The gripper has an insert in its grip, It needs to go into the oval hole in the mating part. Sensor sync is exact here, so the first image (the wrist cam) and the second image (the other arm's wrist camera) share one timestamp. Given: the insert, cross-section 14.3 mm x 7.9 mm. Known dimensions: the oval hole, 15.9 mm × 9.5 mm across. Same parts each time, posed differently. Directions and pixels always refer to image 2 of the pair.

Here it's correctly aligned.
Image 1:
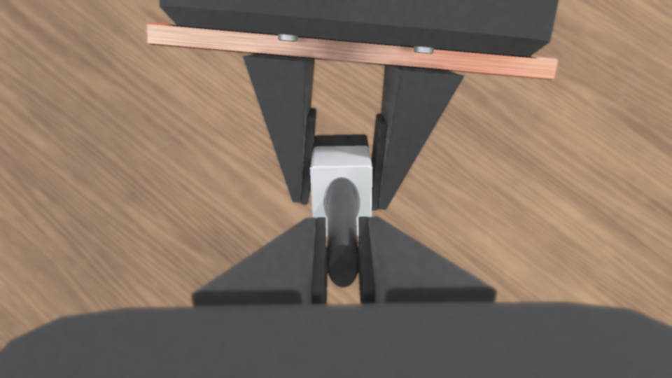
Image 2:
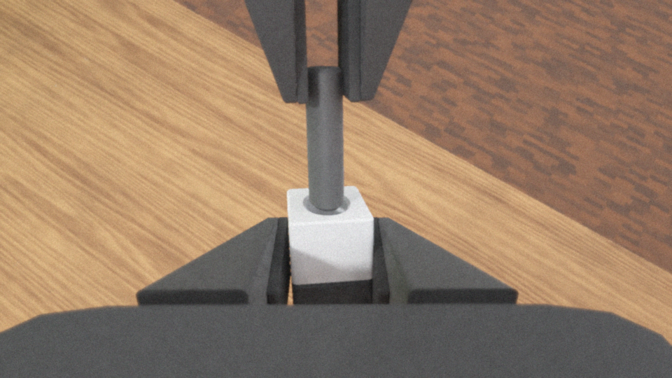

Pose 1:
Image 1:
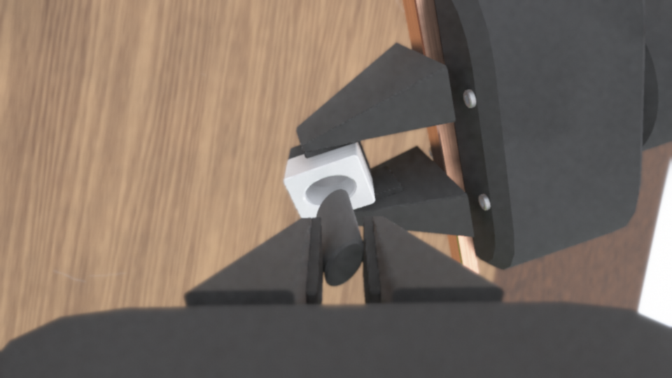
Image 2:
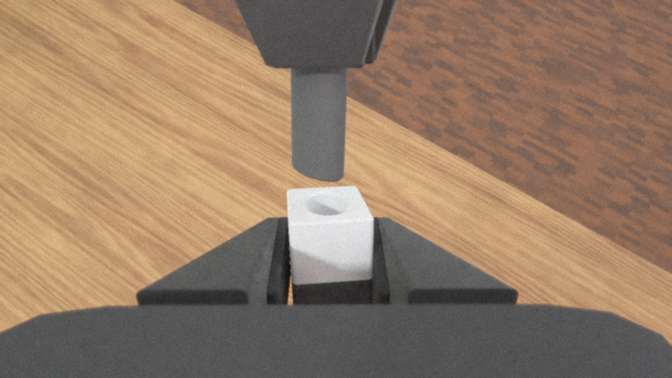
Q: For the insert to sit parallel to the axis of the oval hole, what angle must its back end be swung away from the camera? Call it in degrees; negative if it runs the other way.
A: +7.2
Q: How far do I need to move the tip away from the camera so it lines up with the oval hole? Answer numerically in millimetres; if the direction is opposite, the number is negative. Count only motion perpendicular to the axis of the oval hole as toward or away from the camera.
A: +0.3
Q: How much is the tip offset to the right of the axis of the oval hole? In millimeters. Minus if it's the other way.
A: -1.9
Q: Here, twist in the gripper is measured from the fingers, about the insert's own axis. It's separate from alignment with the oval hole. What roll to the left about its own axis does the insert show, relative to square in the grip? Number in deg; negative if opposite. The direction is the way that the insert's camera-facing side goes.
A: +30.3
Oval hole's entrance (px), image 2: [326, 202]
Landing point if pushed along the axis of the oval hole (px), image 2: [318, 203]
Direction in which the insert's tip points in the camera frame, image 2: [-0.03, 0.91, 0.41]

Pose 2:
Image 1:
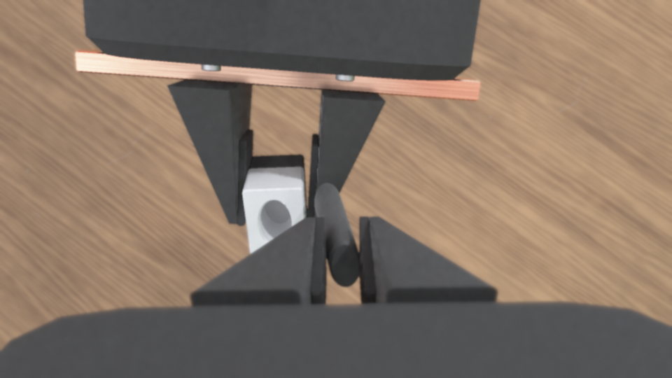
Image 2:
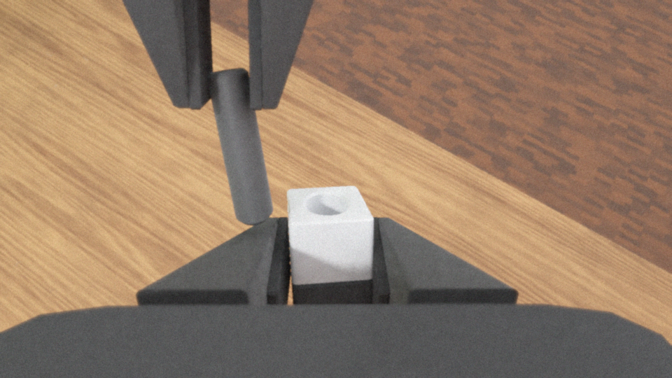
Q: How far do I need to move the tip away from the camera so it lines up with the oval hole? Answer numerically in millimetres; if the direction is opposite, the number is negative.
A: +7.1
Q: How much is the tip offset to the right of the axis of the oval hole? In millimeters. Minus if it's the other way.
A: -15.5
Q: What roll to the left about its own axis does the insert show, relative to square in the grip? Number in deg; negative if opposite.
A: -4.1
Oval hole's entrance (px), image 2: [326, 202]
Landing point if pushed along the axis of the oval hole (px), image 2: [255, 217]
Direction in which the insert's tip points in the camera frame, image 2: [0.13, 0.94, 0.30]
